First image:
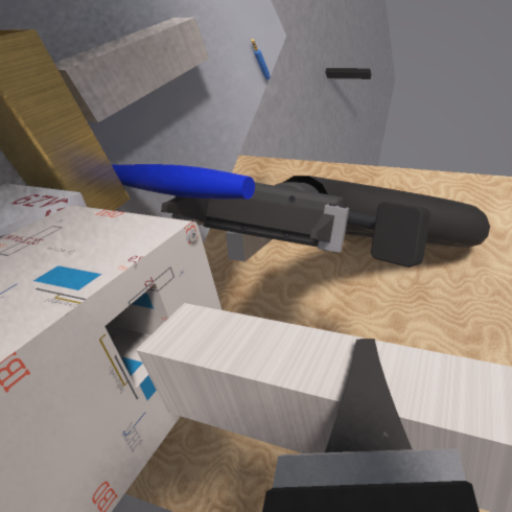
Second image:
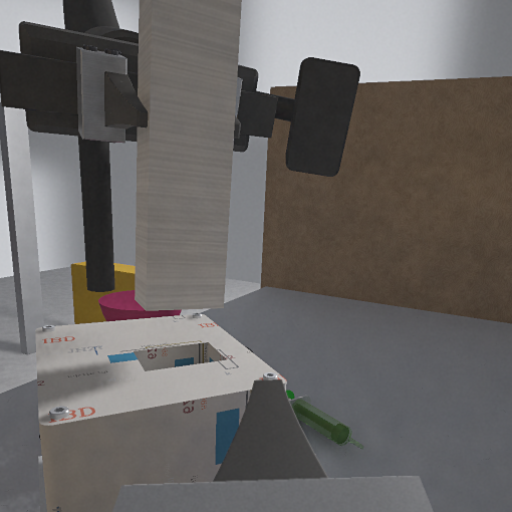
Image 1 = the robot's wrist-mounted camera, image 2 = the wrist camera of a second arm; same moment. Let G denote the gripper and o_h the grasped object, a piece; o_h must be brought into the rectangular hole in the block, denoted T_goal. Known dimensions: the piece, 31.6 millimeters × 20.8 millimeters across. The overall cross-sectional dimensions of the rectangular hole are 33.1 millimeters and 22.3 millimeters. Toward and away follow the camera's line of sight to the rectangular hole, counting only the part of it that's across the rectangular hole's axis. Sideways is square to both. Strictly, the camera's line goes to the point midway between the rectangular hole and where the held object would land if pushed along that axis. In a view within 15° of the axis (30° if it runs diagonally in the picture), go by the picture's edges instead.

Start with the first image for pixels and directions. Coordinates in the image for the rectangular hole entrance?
(145, 334)
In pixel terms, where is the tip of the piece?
(176, 356)
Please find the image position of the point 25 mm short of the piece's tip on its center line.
(236, 371)
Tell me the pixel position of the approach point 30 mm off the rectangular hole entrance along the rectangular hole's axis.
(212, 350)
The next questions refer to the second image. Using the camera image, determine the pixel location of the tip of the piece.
(178, 303)
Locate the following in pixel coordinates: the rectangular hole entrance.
(179, 355)
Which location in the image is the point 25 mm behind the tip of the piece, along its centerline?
(181, 243)
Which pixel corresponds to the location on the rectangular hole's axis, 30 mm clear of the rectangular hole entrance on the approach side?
(179, 284)
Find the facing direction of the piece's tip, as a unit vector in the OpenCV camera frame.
[-0.08, 0.97, 0.21]
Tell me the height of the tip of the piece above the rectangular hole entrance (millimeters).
20.3
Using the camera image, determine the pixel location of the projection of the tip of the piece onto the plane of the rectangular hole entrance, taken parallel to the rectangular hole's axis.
(178, 349)
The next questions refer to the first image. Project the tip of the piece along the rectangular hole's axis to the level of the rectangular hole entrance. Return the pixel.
(130, 345)
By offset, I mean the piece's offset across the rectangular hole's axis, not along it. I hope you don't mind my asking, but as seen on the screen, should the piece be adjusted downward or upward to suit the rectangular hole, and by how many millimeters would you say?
Upward, 4.7 mm
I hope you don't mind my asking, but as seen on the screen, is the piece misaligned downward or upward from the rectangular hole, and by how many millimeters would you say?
Downward, 4.7 mm
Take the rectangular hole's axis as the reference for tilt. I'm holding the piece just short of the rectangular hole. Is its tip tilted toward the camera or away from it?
Away from the camera.
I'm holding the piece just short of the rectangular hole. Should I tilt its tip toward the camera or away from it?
Toward the camera.
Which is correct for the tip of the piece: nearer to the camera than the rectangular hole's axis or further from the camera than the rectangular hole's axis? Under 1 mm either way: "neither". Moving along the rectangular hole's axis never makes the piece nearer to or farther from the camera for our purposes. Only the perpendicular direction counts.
Nearer
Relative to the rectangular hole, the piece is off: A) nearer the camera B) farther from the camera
A
